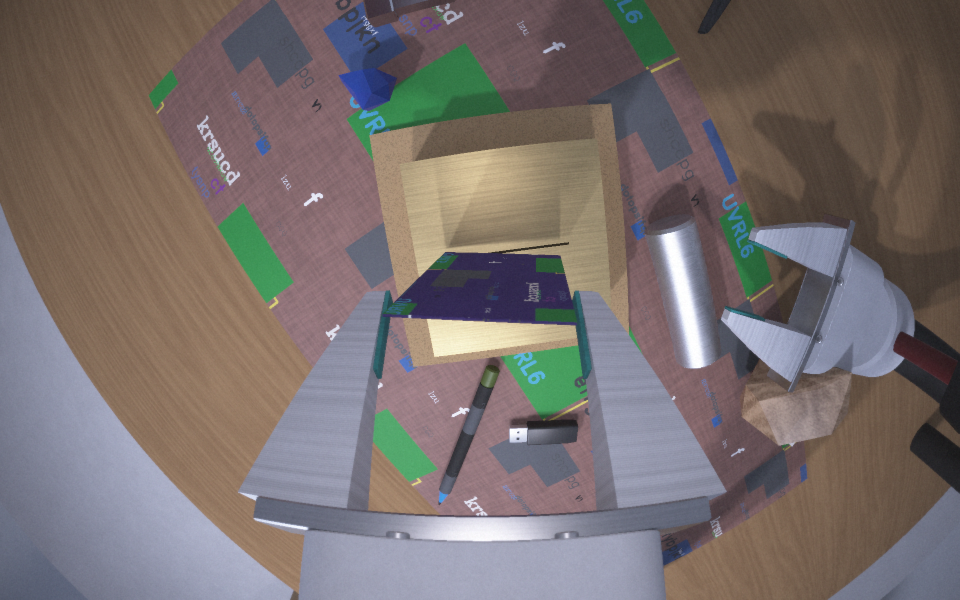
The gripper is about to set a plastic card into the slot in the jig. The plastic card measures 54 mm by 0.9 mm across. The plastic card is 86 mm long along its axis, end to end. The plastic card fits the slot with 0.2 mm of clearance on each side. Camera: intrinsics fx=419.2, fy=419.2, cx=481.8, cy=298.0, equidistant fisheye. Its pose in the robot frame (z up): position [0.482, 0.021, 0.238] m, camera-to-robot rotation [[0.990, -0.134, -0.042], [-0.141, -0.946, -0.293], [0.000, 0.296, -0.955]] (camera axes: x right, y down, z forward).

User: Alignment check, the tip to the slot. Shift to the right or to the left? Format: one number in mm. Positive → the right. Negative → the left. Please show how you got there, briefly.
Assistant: Tip at (502, 254), slot at (513, 250)
Gap along the axis ≈ 6.1 mm
Pushed straight in, it lands at (501, 251)
Its miss has a component of 11.9 px to the left
Scale that way ≈ 2.08 px/mm
Offset = 11.9 / 2.08 = 5.7 mm
Answer: 5.7
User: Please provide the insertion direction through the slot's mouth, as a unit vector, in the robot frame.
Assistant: [0.00, 0.00, -1.00]
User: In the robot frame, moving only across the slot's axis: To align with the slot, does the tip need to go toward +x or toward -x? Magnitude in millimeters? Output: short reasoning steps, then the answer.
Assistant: Move to the right ≈ 5.7 mm, along [0.99, -0.14, 0.00]
Move toward the bottom of the picture ≈ -0.6 mm, along [-0.14, -0.99, 0.00]
x: 5.7 × 0.99 + -0.6 × -0.14 = 5.7 mm
Answer: 5.7 mm +x
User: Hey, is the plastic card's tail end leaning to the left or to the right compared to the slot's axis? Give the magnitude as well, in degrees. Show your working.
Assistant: Tip at (502, 254)
50 mm back along its center line: (490, 283)
If it were straight, that would be at (508, 281)
The difference has a component of 17.8 px to the left
At about 2.85 px/mm, that's 17.8 / 2.85 = 6.2 mm
Its tail end leans asin(6.2 / 50) = 7° that way, so its tip points to the right
Answer: 7 degrees left
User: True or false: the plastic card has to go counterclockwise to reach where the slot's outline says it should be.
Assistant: True.
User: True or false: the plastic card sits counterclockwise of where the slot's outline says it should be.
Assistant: False.
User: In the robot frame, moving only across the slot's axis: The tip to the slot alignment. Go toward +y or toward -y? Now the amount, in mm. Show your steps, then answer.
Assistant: Move to the right ≈ 5.7 mm, along [0.99, -0.14, 0.00]
Move toward the bottom of the picture ≈ -0.6 mm, along [-0.14, -0.99, 0.00]
y: 5.7 × -0.14 + -0.6 × -0.99 = -0.2 mm
Answer: 0.2 mm -y
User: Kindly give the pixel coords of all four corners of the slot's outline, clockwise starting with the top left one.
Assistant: (459, 256), (566, 242), (566, 244), (459, 259)
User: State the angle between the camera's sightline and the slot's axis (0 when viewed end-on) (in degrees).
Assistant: 11
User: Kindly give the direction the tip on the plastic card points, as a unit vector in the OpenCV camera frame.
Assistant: [0.12, -0.31, 0.94]
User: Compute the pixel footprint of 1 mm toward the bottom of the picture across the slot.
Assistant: 2.0
